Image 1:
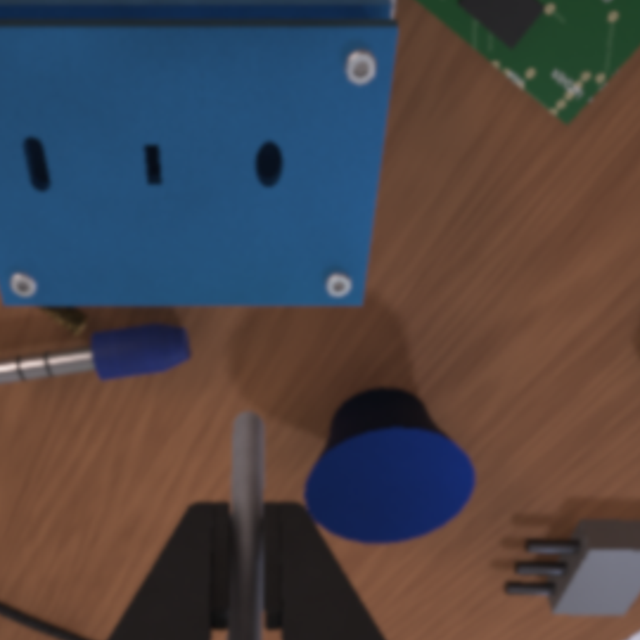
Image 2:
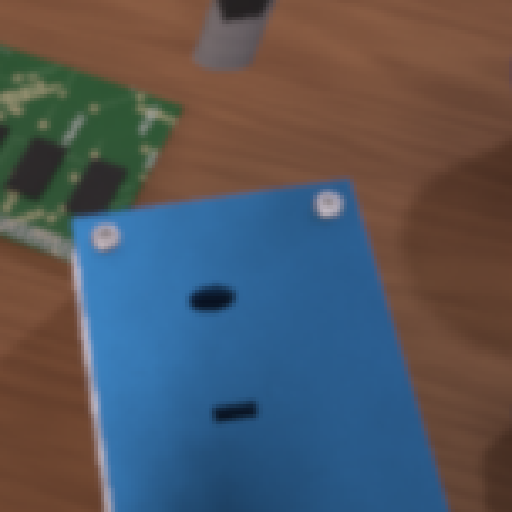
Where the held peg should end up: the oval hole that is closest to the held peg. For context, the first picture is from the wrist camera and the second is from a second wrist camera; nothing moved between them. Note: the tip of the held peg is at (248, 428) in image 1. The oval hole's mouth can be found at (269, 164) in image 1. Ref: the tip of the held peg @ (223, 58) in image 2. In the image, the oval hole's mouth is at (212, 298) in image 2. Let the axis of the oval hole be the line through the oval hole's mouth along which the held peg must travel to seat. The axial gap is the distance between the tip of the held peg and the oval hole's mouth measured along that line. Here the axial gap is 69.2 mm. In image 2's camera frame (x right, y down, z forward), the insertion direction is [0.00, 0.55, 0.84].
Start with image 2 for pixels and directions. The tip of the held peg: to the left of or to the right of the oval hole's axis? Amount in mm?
0 mm

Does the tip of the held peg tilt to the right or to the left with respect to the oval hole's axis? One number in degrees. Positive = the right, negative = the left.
-11.8

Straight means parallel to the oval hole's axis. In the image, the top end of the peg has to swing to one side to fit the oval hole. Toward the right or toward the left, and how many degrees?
Toward the left, 11.8°

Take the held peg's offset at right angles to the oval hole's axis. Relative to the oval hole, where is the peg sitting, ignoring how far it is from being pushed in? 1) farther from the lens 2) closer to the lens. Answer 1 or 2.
2

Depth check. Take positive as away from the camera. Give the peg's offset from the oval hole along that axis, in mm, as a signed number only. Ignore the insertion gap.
-4

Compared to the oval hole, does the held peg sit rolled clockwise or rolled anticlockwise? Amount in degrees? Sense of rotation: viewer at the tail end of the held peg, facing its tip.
0.0°

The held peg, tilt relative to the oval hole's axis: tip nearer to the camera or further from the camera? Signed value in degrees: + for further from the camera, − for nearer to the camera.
-1.6

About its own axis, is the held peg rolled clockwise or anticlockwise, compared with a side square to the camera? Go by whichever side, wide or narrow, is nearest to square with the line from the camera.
anticlockwise

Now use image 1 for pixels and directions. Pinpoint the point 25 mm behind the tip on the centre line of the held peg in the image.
(245, 608)

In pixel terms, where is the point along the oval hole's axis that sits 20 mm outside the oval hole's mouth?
(271, 224)

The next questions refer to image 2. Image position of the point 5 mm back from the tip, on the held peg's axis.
(233, 30)

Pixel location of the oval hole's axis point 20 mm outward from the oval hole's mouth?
(214, 239)

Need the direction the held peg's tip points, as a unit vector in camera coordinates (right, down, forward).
[-0.21, 0.55, 0.81]

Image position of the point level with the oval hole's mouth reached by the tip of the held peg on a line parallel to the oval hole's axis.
(213, 318)

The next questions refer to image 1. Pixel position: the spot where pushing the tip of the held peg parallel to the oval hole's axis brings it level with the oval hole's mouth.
(248, 161)

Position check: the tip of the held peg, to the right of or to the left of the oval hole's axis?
left

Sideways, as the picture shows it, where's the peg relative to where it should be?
Too far left

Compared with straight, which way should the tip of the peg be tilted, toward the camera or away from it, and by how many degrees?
Away from the camera, 11.9°

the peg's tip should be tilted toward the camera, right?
no

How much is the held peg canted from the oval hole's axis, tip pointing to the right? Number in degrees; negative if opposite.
1.3
